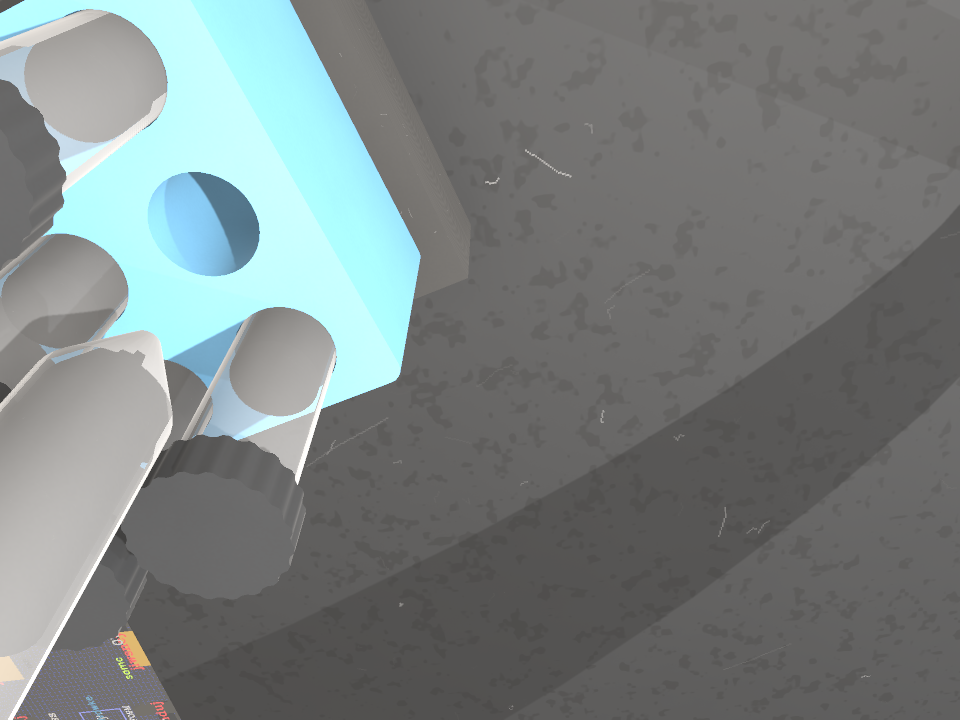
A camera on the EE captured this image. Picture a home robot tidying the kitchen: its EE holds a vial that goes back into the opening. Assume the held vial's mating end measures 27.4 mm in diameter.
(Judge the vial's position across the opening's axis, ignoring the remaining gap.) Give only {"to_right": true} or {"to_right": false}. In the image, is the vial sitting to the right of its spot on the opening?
{"to_right": false}
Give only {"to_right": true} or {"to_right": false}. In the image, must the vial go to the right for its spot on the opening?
{"to_right": true}
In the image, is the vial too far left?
Yes
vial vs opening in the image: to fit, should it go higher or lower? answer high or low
high
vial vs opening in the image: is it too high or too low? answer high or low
low
